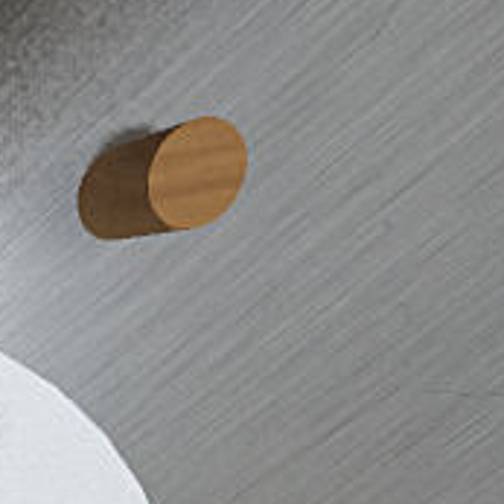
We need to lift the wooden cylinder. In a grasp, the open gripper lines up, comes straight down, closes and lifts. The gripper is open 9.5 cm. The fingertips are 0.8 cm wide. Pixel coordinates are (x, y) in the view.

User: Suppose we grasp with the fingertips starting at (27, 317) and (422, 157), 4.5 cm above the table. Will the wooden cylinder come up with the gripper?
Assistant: No.
